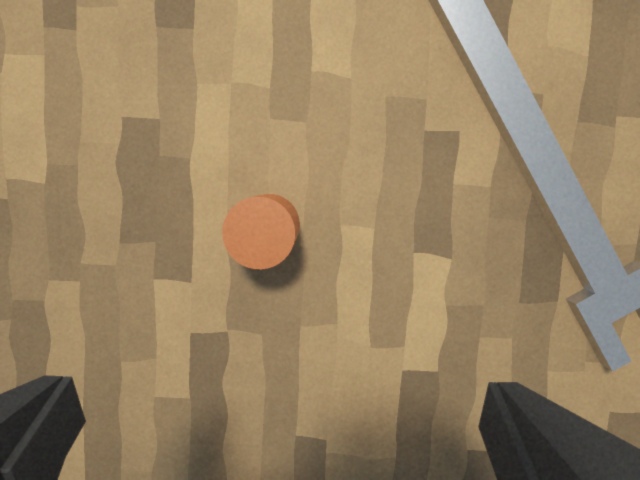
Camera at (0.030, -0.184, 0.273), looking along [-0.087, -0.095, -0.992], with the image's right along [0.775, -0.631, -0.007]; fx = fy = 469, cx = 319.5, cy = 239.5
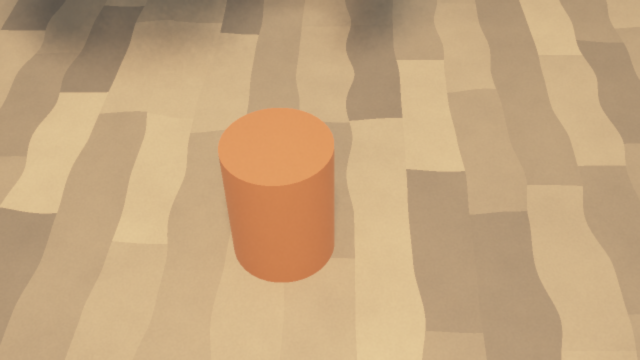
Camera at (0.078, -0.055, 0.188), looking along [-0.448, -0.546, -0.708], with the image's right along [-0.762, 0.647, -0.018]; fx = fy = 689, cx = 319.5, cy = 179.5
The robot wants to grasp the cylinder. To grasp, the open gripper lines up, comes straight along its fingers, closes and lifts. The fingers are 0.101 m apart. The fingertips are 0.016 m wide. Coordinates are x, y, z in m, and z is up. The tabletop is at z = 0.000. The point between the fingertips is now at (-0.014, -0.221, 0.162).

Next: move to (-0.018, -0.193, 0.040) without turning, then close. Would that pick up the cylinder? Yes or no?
Yes

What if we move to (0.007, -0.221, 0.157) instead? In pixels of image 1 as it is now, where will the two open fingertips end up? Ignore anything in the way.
(148, 342) and (540, 347)

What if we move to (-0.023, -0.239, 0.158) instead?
(110, 464) and (491, 470)

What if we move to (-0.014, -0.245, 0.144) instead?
(166, 430) and (511, 435)

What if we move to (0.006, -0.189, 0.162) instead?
(50, 254) and (469, 260)

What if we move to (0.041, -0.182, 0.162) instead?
(137, 139) and (570, 143)

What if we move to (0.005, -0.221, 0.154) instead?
(147, 342) and (530, 347)
